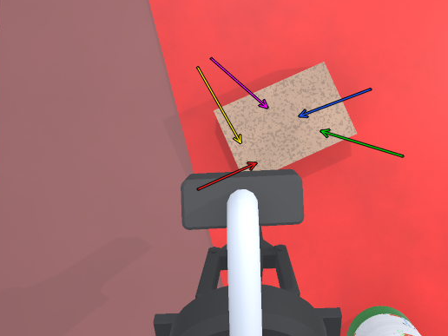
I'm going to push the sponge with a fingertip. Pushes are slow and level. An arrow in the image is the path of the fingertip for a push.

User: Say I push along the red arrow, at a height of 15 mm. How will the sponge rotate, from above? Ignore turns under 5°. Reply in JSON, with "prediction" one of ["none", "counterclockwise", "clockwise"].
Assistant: {"prediction": "counterclockwise"}
